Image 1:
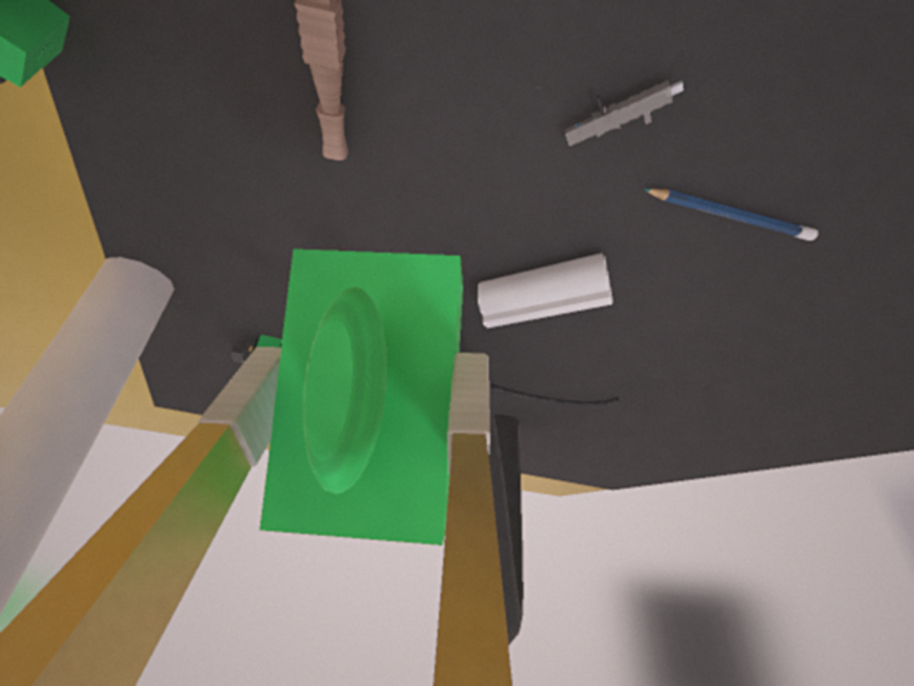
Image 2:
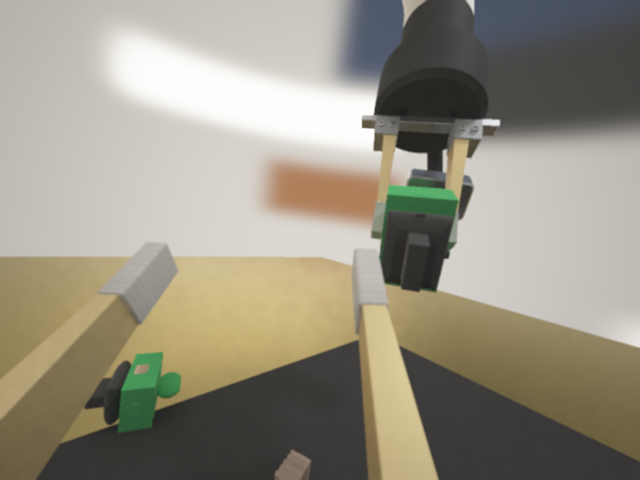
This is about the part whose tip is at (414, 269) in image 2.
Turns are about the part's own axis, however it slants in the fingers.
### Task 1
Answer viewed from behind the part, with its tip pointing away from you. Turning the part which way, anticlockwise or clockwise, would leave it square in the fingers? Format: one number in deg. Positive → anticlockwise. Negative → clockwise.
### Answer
1
